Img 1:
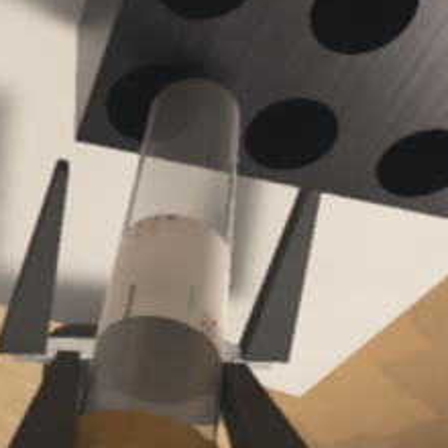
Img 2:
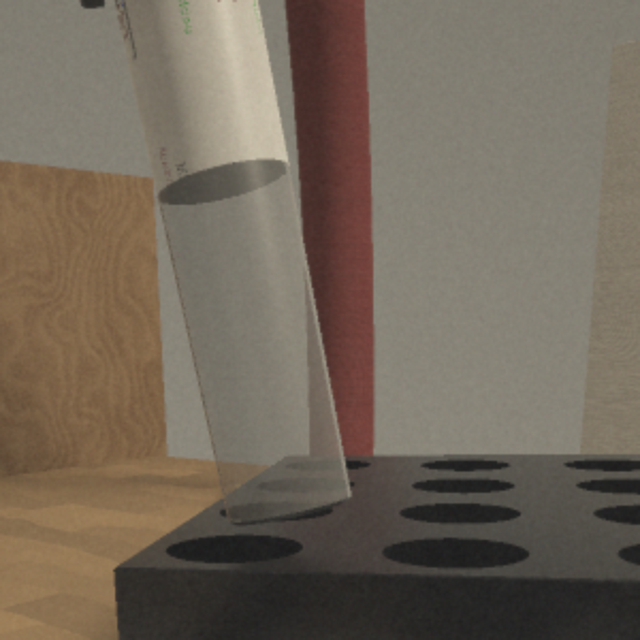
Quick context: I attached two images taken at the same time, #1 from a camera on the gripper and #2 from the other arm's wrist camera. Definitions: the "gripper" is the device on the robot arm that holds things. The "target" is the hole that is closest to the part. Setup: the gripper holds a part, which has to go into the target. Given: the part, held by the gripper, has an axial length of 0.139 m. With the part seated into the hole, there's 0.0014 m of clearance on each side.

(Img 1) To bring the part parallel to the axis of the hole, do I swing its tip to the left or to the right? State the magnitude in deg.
9 degrees left
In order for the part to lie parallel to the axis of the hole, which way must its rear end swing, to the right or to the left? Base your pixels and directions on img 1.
right
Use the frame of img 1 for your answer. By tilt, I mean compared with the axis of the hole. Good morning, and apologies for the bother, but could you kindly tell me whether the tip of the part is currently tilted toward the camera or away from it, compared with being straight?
Away
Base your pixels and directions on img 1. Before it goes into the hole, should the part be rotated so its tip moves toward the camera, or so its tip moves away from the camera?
It should be rotated so its tip moves toward the camera.
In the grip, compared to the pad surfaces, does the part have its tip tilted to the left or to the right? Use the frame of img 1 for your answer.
right
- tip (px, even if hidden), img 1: [194, 116]
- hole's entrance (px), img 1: [152, 105]
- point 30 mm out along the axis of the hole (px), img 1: [158, 165]
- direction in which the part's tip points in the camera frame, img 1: [0.23, -0.61, 0.76]
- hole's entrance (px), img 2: [234, 548]
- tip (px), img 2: [290, 512]
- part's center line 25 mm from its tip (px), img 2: [267, 399]
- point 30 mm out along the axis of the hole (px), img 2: [230, 409]
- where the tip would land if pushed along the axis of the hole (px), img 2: [290, 545]
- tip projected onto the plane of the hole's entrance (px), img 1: [192, 102]
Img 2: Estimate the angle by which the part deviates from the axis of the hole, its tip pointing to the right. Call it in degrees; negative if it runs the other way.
11
